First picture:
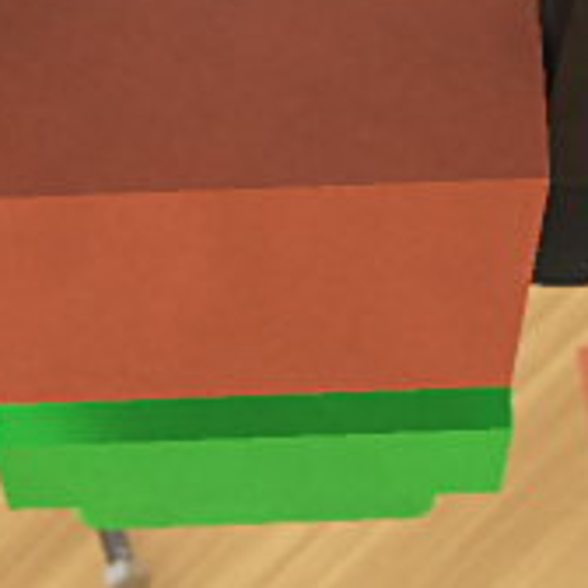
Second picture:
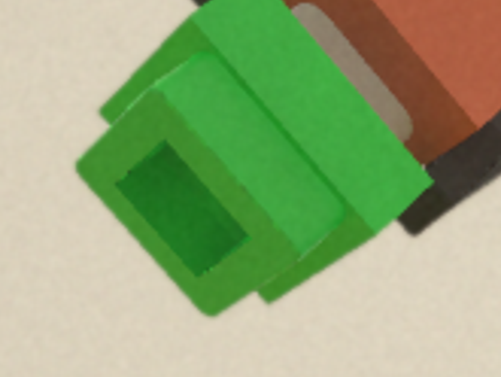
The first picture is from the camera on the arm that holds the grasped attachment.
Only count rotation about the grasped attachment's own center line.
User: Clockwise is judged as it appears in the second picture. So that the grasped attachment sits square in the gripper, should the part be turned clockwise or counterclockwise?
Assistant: counterclockwise
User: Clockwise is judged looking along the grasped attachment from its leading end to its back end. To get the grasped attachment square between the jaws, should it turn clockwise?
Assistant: no
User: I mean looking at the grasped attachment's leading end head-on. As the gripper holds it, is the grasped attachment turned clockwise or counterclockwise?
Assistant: clockwise
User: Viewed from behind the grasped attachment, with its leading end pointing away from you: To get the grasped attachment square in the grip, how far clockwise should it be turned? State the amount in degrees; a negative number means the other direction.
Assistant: 4
